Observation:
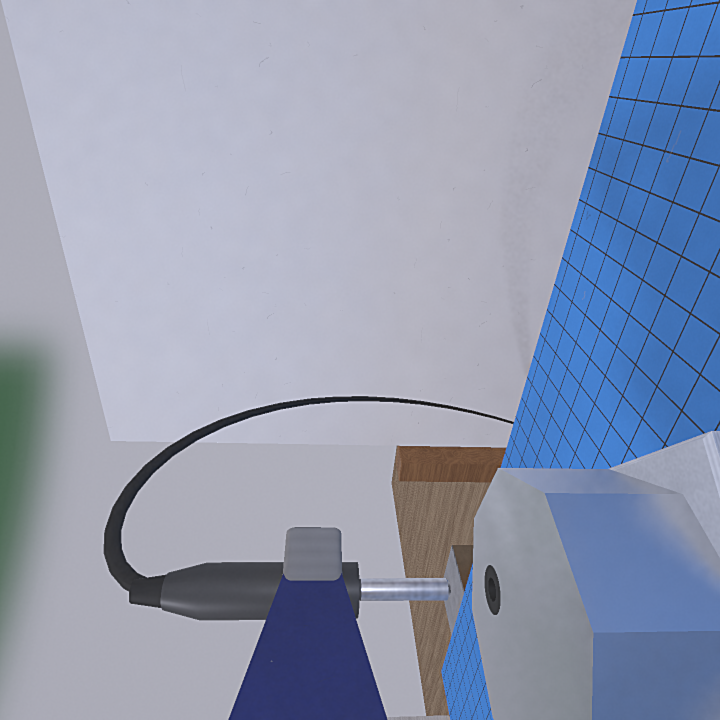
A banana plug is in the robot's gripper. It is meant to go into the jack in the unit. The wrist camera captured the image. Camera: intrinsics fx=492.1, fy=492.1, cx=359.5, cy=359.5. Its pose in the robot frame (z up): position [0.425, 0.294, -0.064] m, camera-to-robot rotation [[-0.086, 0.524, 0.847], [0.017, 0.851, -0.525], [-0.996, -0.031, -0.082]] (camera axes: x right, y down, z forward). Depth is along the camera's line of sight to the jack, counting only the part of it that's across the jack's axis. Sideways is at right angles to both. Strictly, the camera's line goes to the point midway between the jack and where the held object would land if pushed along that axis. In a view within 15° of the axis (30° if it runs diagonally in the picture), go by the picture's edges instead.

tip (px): (448, 588)
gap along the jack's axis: 8.9 mm
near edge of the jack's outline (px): (496, 589)
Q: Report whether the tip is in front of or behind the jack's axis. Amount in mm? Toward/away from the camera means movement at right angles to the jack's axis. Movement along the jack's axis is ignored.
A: in front, 0.5 mm
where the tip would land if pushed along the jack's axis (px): (493, 588)
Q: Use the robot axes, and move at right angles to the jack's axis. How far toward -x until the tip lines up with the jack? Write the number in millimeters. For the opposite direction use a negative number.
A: -0.5
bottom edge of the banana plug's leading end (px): (449, 596)
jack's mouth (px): (492, 589)
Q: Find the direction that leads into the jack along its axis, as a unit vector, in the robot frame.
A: [0.00, 0.00, -1.00]
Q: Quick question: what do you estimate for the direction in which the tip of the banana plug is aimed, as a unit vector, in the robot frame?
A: [0.00, 0.00, -1.00]
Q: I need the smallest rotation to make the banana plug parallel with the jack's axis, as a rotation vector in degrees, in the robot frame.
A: [0, 0, 0]
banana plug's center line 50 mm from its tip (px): (187, 591)
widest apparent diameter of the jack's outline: 24 px
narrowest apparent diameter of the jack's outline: 7 px
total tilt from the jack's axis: 0 deg
